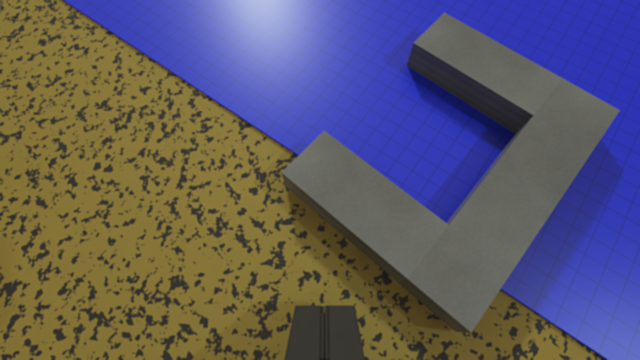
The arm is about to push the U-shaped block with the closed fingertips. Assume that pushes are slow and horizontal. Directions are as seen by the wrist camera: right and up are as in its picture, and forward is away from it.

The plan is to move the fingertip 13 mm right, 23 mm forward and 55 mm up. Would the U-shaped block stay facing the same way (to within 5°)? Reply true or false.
false

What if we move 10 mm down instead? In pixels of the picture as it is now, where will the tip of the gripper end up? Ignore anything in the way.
(325, 356)
